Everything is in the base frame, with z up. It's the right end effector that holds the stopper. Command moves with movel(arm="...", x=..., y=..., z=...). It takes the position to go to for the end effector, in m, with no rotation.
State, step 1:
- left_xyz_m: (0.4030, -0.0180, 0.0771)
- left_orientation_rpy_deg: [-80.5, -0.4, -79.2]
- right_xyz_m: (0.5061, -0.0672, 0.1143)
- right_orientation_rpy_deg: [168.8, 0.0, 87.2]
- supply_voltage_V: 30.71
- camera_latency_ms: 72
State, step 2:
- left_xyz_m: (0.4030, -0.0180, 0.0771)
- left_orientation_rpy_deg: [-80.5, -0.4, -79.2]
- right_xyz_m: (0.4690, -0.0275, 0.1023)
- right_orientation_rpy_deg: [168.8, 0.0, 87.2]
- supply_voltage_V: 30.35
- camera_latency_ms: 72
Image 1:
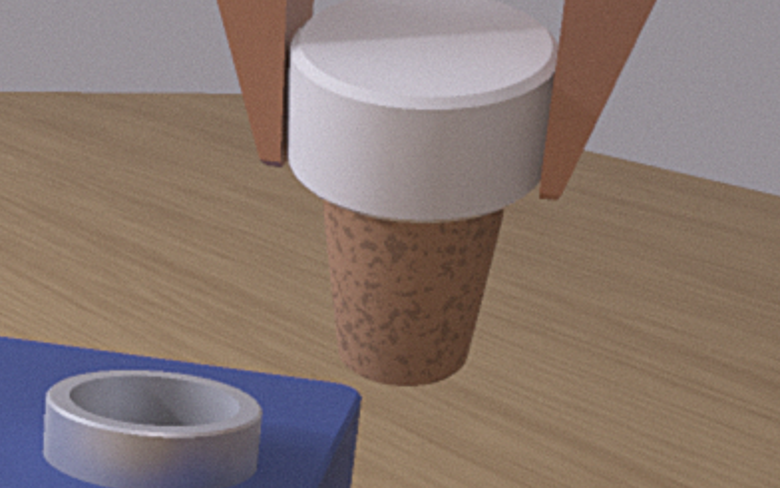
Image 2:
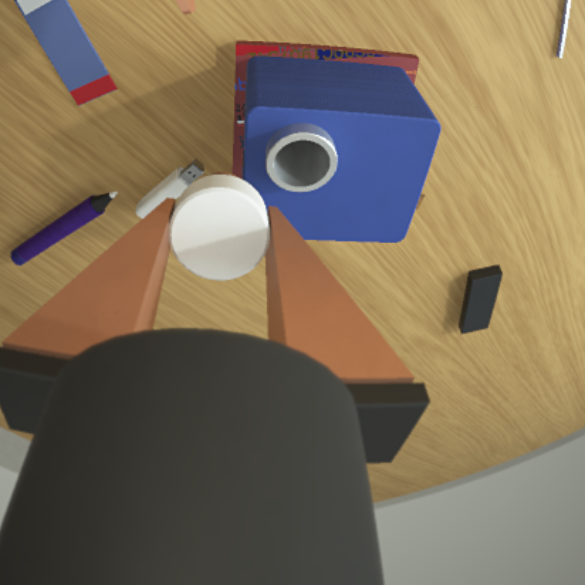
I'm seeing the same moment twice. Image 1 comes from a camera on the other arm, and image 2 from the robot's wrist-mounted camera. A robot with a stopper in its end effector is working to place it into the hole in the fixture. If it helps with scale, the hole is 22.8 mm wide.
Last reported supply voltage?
30.35 V
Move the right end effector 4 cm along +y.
movel(arm="right", x=0.4690, y=0.0125, z=0.1023)
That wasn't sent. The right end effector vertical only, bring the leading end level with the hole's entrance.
movel(arm="right", x=0.4690, y=-0.0275, z=0.0931)
